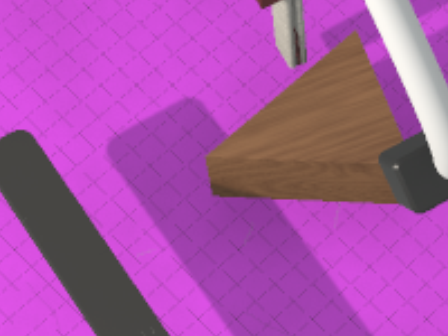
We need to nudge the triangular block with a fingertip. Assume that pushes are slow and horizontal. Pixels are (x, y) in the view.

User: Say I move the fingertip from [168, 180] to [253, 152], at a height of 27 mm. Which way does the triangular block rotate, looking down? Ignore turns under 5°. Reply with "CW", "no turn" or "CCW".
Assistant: no turn
